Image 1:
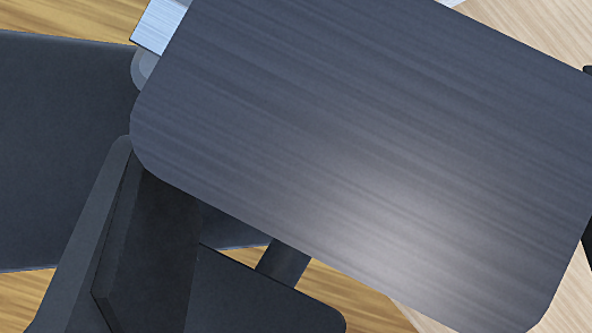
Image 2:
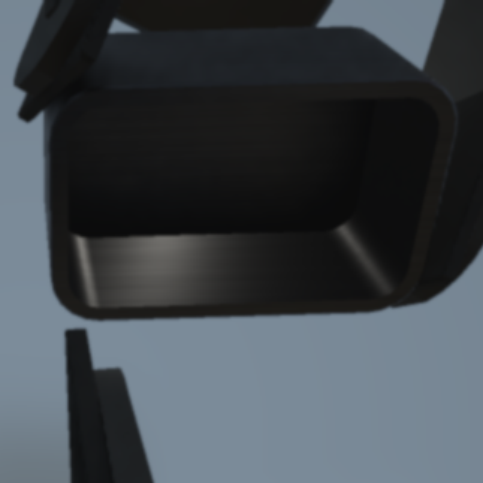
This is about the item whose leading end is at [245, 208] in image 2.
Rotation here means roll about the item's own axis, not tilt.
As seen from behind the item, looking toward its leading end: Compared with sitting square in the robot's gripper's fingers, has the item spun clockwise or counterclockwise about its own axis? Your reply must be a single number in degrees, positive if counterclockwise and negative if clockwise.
-31.5
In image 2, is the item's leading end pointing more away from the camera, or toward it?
Toward
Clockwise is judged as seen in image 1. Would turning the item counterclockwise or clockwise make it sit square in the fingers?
Counterclockwise
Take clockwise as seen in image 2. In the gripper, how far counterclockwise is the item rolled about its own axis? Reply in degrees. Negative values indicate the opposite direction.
31.5
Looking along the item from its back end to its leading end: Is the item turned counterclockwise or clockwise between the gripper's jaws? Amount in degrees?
Clockwise, 31.5°
